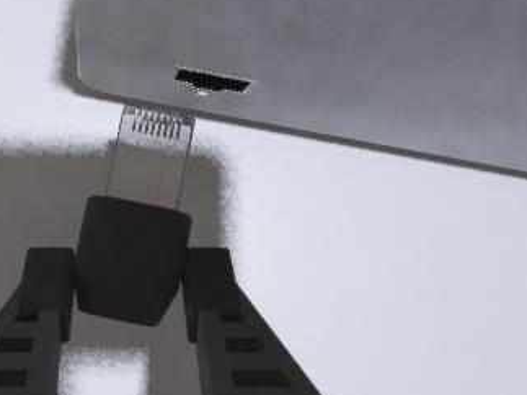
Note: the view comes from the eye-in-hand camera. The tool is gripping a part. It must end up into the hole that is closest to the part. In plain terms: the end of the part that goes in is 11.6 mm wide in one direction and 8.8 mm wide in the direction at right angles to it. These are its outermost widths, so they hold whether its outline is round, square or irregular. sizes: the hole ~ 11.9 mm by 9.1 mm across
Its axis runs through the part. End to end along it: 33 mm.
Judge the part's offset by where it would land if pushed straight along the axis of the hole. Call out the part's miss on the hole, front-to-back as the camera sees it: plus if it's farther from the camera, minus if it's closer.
-3.0 mm
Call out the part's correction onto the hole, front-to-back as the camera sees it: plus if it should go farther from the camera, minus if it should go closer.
+3.0 mm
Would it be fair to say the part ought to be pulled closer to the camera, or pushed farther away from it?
pushed
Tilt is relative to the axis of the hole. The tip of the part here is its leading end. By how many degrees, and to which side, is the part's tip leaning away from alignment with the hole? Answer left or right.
2 degrees, right
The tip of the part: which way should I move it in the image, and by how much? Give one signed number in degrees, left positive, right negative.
2°
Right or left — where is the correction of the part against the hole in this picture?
Right
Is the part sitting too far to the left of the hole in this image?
Yes
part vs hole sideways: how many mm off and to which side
7.6 mm, left
